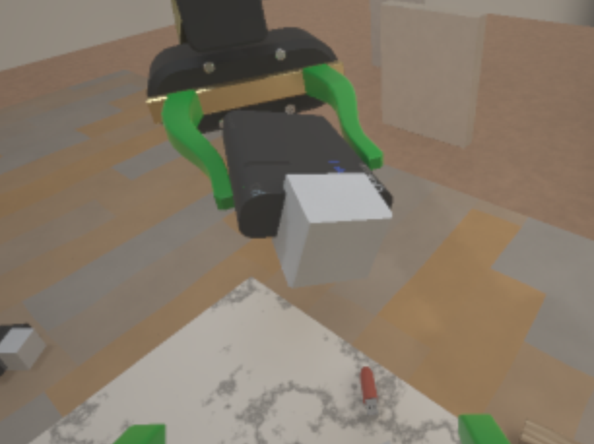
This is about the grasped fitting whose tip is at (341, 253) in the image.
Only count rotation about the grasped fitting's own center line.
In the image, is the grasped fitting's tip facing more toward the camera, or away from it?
toward
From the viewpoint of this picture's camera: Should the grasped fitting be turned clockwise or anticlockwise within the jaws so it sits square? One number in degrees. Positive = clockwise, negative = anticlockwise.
-19
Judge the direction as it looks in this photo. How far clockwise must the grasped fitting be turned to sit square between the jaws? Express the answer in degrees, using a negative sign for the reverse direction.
-19
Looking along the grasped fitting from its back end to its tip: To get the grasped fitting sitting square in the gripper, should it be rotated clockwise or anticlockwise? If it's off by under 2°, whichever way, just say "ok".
clockwise
